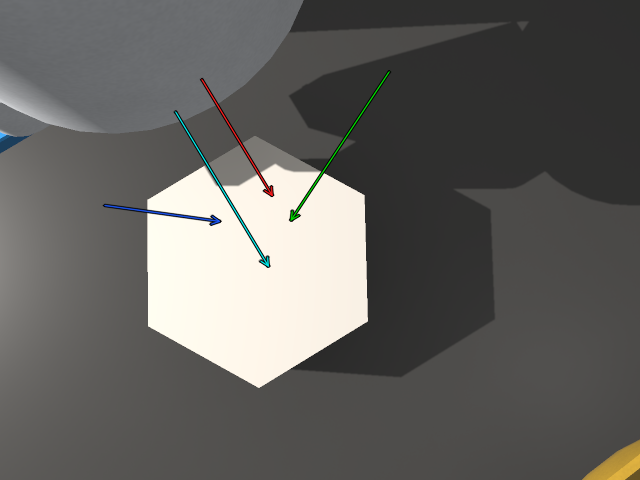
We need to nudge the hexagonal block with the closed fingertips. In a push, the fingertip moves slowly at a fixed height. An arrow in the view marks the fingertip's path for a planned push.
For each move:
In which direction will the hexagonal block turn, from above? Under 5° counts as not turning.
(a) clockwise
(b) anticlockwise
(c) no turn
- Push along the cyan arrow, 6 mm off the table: c
